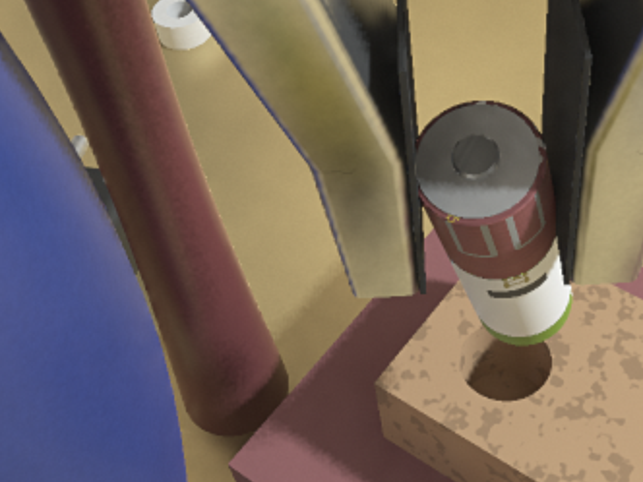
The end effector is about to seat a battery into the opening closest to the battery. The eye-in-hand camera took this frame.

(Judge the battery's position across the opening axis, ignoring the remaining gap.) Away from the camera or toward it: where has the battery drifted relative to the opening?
Toward it
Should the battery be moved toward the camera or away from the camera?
away from the camera
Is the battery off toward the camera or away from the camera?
toward the camera
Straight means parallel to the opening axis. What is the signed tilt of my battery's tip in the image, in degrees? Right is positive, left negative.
6°
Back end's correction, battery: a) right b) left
a
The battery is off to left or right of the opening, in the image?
Right
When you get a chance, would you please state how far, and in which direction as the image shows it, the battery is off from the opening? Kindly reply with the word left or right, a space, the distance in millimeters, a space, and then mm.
right 2.6 mm
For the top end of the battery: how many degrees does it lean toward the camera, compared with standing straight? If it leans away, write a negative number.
+19°
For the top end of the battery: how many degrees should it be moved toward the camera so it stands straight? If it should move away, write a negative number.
-19°
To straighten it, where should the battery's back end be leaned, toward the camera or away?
It should be leaned away from the camera.
